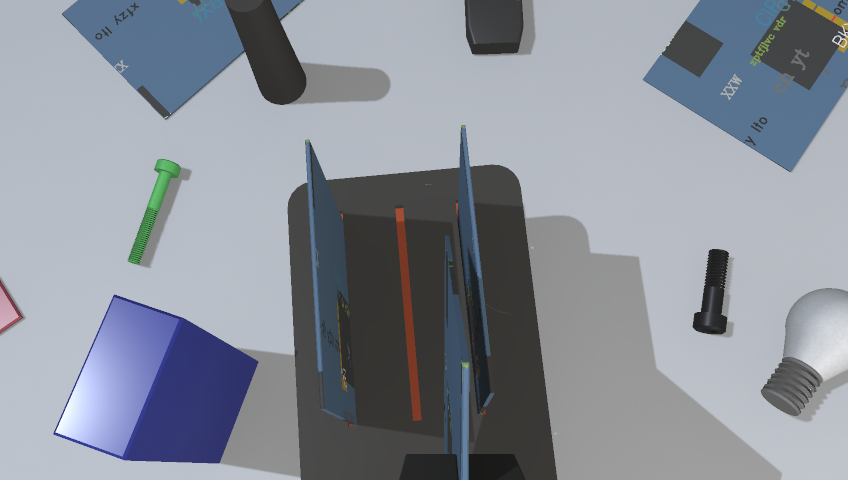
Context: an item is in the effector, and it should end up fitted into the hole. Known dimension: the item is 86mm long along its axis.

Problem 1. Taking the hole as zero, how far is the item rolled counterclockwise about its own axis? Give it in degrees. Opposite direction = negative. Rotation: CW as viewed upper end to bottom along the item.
-5
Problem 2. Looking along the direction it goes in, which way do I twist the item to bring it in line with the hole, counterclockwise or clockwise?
Twist it 5° counterclockwise.
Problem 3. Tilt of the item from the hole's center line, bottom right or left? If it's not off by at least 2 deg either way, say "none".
none
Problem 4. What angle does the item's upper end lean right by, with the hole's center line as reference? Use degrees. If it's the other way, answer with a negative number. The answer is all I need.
1
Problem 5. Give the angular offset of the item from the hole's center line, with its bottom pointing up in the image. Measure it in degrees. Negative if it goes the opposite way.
26
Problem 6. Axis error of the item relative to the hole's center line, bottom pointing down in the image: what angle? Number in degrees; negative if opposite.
-26
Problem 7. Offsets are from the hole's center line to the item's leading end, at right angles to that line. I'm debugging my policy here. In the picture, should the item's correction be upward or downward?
Upward
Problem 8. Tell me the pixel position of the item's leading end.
(446, 354)
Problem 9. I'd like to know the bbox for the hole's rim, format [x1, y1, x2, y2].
[394, 205, 421, 419]
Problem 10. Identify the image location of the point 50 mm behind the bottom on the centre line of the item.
(454, 448)
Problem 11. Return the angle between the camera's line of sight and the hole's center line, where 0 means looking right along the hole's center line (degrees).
11 deg
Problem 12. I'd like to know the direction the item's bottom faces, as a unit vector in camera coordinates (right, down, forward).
[0.00, -0.18, 0.98]
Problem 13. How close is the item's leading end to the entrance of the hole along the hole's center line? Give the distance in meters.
Hard to tell from nearly end-on: about 0.0020 to 0.0250 m. A look from the side would help.
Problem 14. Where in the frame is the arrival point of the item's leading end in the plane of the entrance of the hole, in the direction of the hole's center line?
(446, 365)
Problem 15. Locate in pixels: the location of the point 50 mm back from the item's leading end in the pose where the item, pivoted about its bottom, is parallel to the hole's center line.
(445, 314)
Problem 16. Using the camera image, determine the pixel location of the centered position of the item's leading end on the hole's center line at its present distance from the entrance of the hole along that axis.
(403, 292)
